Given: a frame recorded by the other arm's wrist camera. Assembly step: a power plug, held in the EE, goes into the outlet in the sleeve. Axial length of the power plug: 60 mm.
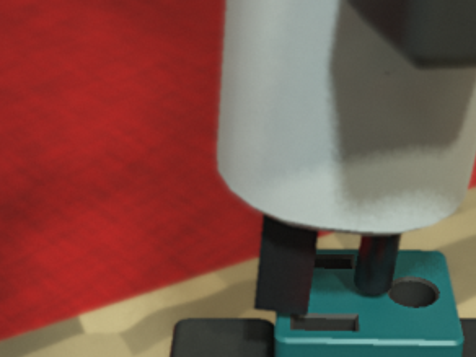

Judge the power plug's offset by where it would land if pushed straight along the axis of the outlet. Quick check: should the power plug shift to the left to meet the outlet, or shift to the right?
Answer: It should shift to the right.

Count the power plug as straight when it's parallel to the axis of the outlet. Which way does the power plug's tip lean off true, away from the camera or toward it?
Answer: Away

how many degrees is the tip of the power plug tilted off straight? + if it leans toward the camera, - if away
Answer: -5°

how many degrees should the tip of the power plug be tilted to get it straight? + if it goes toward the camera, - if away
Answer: +5°

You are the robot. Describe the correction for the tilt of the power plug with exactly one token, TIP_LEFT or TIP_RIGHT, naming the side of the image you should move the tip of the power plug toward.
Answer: TIP_RIGHT

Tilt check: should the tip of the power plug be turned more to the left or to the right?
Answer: right

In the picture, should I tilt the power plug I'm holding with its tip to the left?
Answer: No
